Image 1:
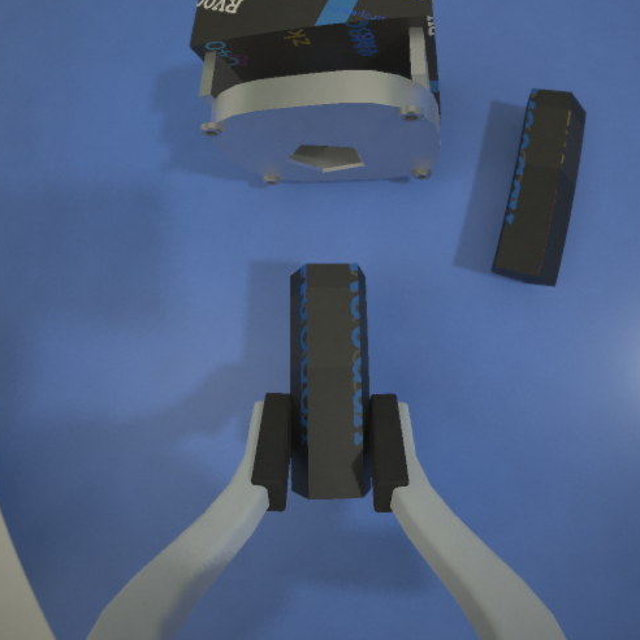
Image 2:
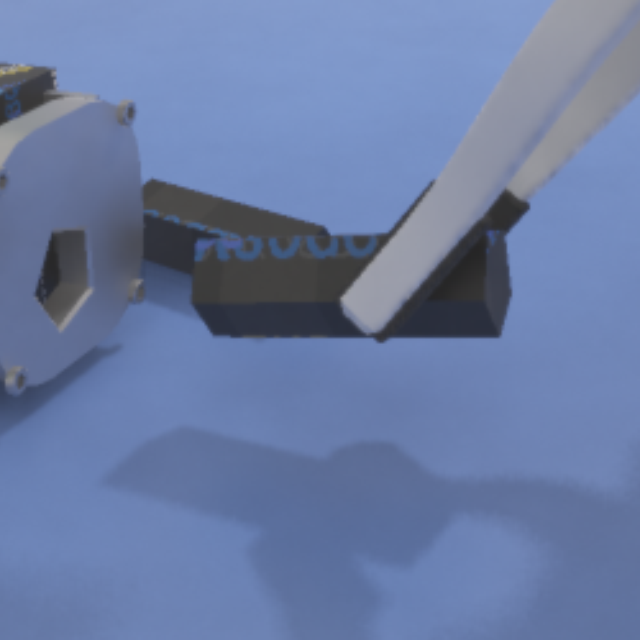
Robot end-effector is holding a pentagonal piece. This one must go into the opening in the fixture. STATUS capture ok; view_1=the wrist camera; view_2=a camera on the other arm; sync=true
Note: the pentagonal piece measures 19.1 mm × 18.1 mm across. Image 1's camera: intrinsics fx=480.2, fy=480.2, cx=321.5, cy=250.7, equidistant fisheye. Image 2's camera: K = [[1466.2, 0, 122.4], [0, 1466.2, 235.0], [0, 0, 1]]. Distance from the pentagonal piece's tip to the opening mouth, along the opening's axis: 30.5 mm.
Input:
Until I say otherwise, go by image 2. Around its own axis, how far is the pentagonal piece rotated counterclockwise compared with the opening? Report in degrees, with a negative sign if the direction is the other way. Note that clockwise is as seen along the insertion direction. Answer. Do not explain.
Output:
-1
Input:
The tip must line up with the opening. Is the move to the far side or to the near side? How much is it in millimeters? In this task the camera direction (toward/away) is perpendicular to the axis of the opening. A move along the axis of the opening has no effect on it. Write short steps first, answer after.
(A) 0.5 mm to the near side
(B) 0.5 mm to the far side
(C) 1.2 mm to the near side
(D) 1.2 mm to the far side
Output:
Image 2: tip at [211, 282], opening at [66, 274]
Image 1: tip at [328, 273], opening at [325, 158]
Let g be the gap along the axis, d the offset away from image 2's camera, and s the offset downward in image 2
s ≈ -3.3 mm
In image 2 it looks 26.6 mm out along the axis: 0.85 g + 0.52 d = 26.6
In image 1 it looks 1.8 mm across the axis (right is positive): 0.98 d - 0.2 s = 1.8
Solving: g = 30.6 mm, d = 1.2 mm
Answer: C
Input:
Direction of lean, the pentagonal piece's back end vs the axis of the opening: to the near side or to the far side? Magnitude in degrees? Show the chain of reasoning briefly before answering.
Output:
If it were straight, the pentagonal piece would be seen about 64° from end-on
It's seen about 66° from end-on
Its back end leans 66 - 64 = 2° to the far side, so its tip points to the near side
Answer: far side, 2°
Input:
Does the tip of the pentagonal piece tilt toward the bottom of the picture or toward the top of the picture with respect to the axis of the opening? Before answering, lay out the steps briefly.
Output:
Tip at [211, 282]
50 mm back along its center line: [482, 278]
If it were straight, that would be at [476, 329]
The difference has a component of 50.6 px toward the top of the picture
At about 5.95 px/mm, that's 50.6 / 5.95 = 8.5 mm
Its back end leans asin(8.5 / 50) = 10° that way, so its tip points toward the bottom of the picture
Answer: down
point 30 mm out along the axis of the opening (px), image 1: [321, 272]
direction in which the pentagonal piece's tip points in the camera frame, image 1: [-0.02, -0.95, 0.32]
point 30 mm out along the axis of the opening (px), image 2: [203, 299]
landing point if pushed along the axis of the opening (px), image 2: [72, 258]
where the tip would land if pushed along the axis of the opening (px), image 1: [332, 155]
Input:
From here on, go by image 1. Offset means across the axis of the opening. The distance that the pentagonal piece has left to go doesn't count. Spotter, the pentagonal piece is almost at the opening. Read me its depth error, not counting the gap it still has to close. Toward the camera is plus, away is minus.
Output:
+2.9 mm
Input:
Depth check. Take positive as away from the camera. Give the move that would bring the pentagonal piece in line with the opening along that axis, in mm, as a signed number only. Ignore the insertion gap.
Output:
+2.9
